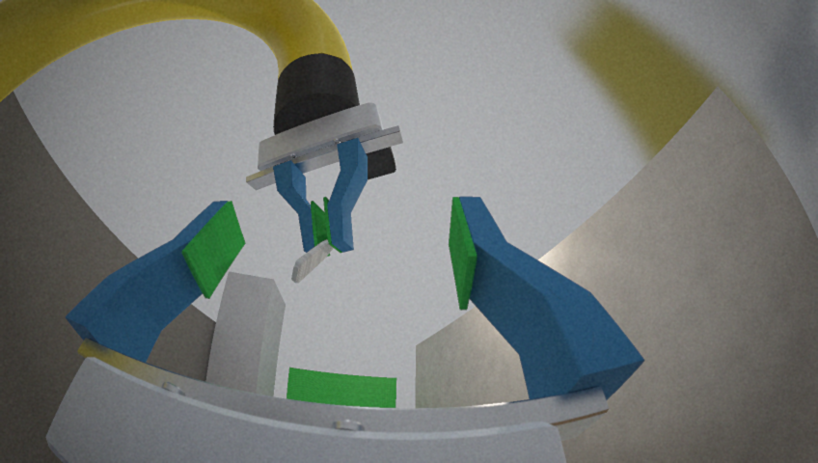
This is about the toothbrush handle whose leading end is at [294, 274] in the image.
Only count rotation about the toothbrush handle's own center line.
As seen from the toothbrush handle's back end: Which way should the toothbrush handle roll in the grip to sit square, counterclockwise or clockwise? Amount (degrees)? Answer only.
clockwise, 32 degrees

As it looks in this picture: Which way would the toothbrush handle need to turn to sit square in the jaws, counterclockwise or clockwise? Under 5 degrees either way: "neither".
counterclockwise

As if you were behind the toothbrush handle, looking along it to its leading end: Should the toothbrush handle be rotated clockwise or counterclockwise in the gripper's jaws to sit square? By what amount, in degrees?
clockwise, 32 degrees
